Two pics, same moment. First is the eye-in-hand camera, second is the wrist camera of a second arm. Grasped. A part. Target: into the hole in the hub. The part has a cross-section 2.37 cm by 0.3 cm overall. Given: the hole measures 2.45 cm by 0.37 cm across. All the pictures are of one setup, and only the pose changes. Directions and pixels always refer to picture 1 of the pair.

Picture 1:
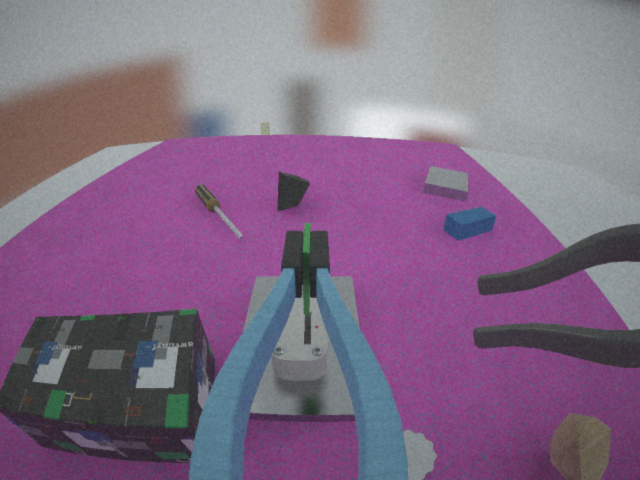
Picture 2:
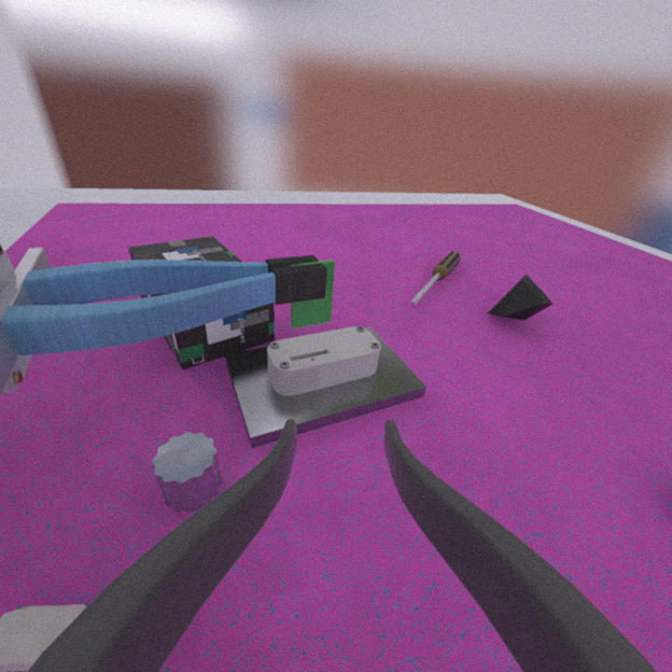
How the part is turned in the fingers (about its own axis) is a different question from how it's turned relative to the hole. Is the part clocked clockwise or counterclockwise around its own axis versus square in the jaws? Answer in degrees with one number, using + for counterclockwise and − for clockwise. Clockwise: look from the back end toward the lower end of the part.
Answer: 0

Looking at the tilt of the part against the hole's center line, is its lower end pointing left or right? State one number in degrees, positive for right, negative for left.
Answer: -1

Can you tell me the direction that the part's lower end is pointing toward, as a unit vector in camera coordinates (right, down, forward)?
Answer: [-0.02, 0.84, 0.53]

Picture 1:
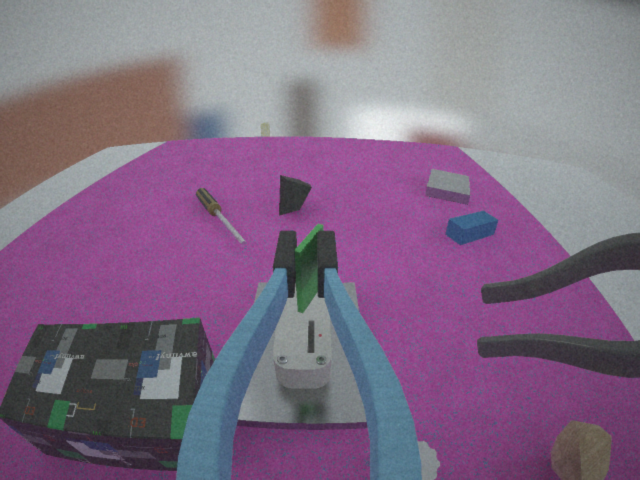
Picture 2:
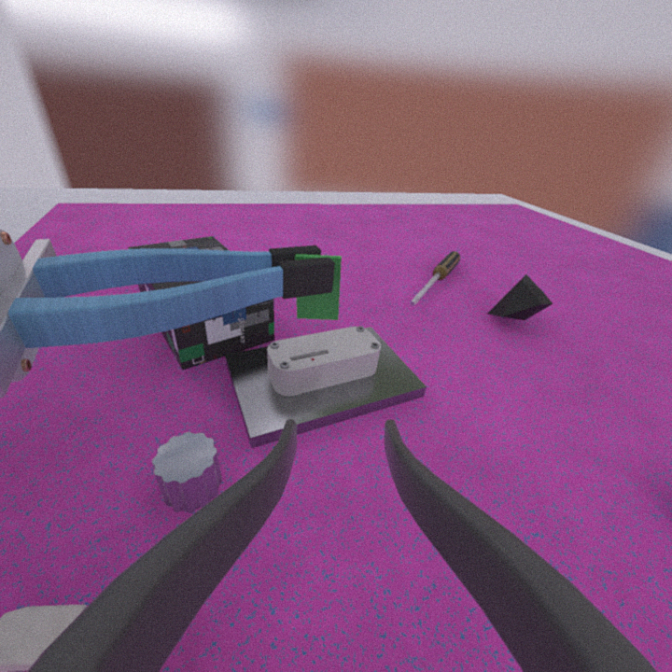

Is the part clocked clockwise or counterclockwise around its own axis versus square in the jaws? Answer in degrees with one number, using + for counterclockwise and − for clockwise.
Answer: -25

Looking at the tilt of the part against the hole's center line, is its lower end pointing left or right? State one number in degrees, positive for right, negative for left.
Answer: 0

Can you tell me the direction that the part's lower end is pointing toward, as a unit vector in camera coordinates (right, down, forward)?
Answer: [0.01, 0.84, 0.55]

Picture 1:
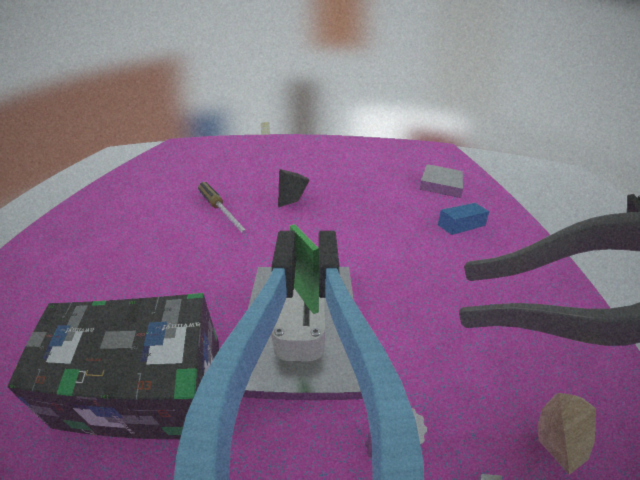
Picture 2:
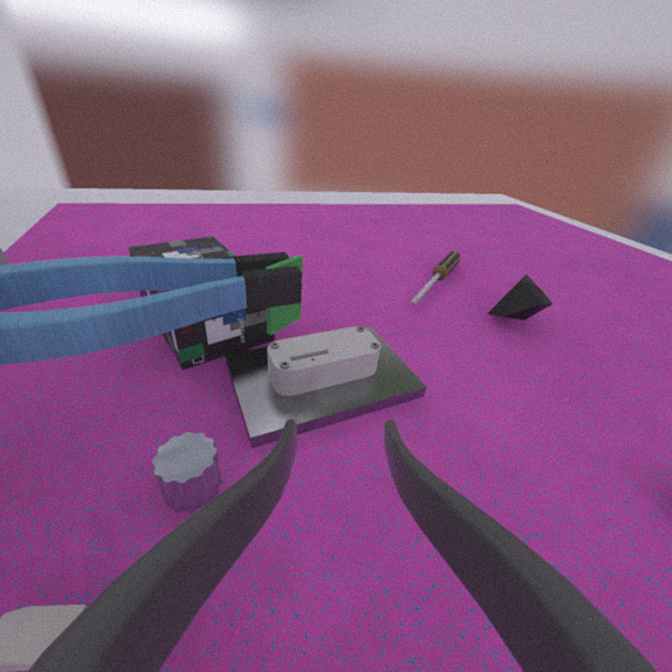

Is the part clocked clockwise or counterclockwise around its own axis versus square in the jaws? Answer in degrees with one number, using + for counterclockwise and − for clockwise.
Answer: 28

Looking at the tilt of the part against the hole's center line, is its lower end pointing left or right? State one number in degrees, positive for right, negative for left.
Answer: 0

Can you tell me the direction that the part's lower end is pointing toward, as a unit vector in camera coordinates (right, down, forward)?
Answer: [0.00, 0.86, 0.51]
